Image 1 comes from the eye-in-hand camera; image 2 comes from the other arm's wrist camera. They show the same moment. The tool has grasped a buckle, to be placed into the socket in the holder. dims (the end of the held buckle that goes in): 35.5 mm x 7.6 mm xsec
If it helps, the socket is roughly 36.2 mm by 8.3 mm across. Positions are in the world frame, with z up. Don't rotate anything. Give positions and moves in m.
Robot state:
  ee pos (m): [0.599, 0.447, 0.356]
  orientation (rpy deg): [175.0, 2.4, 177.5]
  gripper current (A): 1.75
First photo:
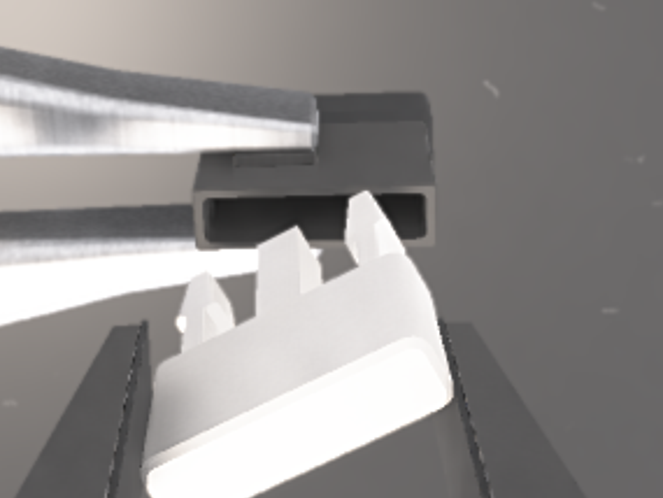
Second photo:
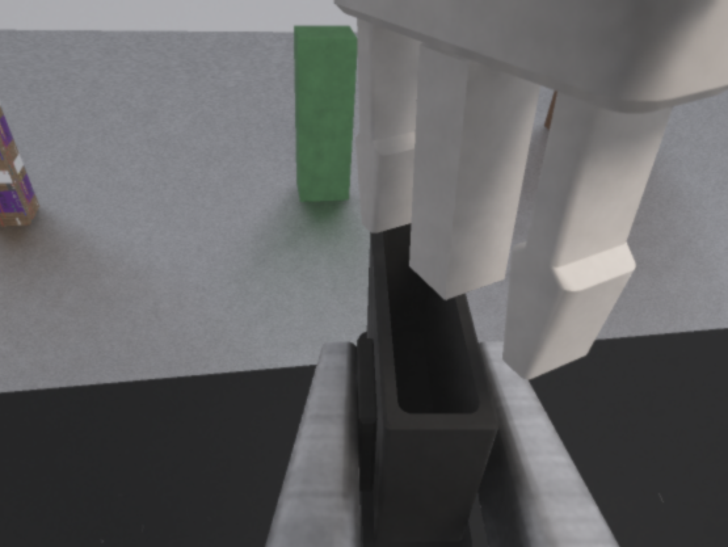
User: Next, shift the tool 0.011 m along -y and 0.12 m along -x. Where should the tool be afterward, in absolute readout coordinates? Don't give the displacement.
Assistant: [0.479, 0.436, 0.356]
